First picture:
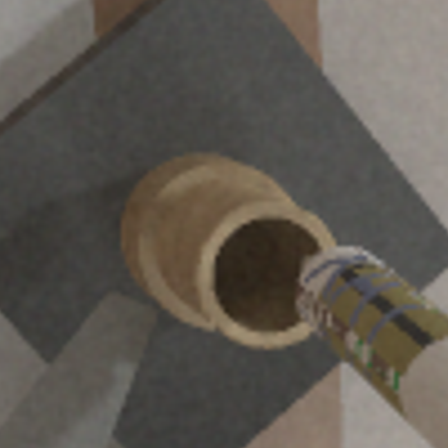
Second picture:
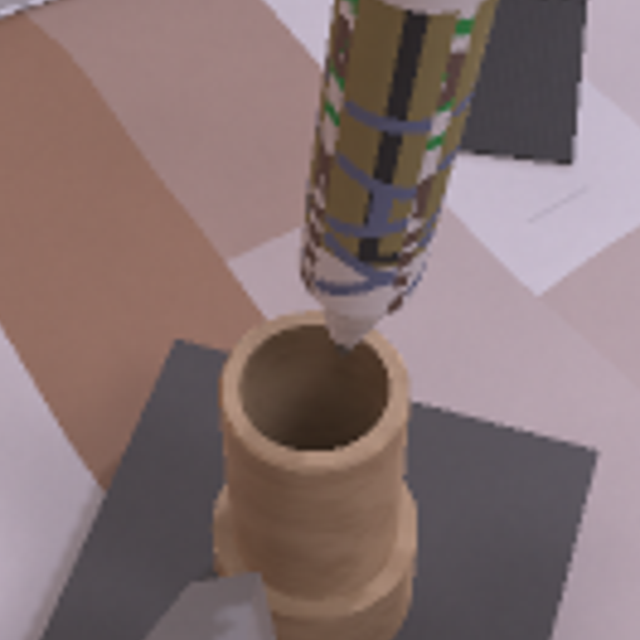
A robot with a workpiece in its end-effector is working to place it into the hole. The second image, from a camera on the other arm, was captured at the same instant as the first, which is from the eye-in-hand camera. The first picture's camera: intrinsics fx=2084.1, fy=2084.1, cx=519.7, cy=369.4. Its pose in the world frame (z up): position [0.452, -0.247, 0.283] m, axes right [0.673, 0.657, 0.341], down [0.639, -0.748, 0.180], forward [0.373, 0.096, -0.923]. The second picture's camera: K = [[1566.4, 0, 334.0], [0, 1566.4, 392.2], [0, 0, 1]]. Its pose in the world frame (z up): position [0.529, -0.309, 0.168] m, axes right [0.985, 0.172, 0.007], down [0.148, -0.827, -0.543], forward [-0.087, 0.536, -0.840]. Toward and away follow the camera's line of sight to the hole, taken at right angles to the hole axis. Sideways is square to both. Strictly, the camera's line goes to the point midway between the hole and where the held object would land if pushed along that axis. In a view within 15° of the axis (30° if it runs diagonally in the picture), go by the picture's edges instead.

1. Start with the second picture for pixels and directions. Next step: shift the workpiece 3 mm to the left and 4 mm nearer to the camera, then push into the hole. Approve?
Not yet. Swing the workpiece's back end 5.2° to the left and 4.4° further from the camera, pivoting on its leading end. Then make that move, and push it straight in.
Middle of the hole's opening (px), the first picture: (270, 275)
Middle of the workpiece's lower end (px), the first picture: (306, 259)
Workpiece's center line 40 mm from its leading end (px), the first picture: (419, 359)
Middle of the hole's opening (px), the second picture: (314, 386)
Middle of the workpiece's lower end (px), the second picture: (342, 350)
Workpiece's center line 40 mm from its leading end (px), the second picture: (403, 55)
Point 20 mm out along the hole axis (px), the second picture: (313, 246)
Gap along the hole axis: 0 mm
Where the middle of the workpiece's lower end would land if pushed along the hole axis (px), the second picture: (342, 352)
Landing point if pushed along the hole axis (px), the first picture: (305, 259)

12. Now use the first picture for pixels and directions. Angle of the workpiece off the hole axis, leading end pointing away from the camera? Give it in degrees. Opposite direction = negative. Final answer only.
-5.0
